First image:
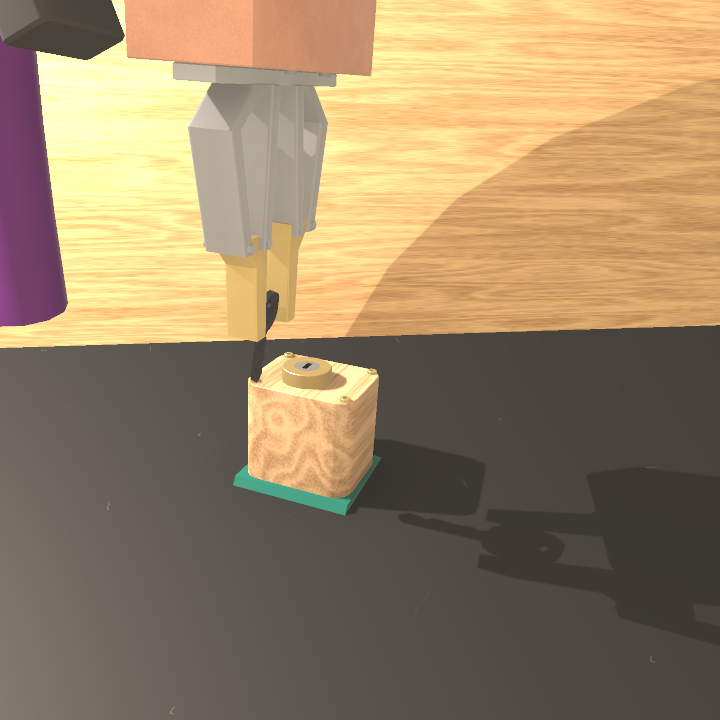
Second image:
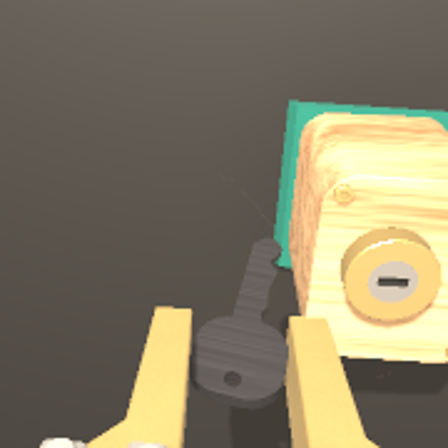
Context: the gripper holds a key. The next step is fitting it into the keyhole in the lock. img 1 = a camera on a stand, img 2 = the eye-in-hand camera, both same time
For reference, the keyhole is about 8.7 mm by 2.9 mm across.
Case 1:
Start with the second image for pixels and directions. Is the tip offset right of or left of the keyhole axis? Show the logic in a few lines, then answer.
Tip at (270, 241), keyhole at (392, 282)
Gap along the axis ≈ 2.7 mm
Pushed straight in, it lands at (269, 236)
Its miss has a component of 105.6 px left
Scale that way ≈ 3.58 px/mm
Offset = 105.6 / 3.58 = 29.5 mm
Answer: Left

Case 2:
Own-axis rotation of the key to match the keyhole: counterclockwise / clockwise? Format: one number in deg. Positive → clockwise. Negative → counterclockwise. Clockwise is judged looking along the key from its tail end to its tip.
0

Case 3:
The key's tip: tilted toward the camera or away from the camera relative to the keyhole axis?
Toward

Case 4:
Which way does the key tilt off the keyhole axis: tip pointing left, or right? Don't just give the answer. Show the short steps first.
Tip at (270, 241)
50 mm back along its center line: (230, 389)
If it were straight, that would be at (285, 361)
The difference has a component of 64.4 px left
At about 4.64 px/mm, that's 64.4 / 4.64 = 13.9 mm
Its tail end leans asin(13.9 / 50) = 16° that way, so its tip points right
Answer: Right

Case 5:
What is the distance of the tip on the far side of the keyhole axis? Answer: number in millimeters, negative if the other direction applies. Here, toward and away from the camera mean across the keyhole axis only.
-24.9
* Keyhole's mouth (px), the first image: (307, 365)
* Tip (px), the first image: (255, 380)
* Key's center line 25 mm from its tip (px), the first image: (260, 342)
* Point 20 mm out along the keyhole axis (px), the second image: (411, 324)
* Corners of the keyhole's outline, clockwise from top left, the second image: (378, 276), (409, 278), (407, 287), (376, 285)
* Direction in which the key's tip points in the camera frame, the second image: [0.29, -0.60, 0.75]
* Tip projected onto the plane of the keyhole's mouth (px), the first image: (255, 385)

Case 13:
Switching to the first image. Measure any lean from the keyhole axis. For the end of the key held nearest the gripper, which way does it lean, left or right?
right

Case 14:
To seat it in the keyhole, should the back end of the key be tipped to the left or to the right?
left
